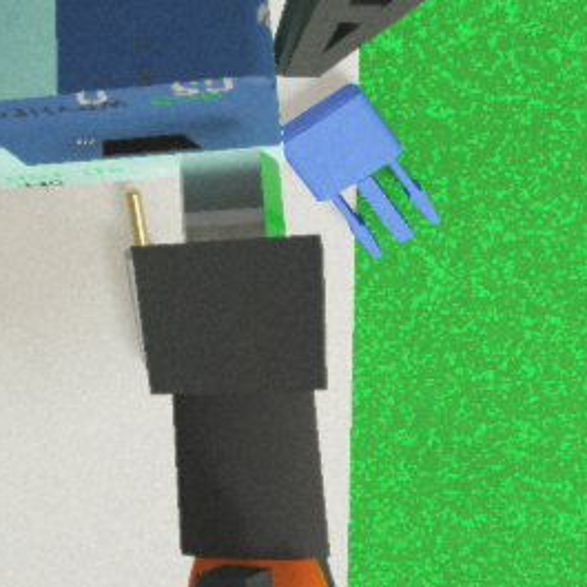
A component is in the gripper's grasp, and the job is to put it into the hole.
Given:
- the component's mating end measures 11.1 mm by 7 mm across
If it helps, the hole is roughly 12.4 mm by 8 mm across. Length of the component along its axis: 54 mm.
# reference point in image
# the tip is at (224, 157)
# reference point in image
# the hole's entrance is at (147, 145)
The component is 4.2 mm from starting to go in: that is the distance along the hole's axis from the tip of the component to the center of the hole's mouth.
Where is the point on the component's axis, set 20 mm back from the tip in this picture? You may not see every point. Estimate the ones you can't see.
(238, 351)
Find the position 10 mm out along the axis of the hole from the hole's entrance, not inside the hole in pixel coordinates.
(151, 229)
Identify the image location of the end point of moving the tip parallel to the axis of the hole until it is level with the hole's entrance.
(221, 119)
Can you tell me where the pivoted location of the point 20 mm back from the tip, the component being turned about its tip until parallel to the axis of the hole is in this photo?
(238, 351)
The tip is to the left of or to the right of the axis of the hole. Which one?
Right
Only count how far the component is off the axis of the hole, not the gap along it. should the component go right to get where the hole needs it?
no
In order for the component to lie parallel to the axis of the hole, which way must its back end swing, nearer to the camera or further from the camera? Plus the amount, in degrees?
0.0 deg
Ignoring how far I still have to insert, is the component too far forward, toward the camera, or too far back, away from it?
It's too far forward.
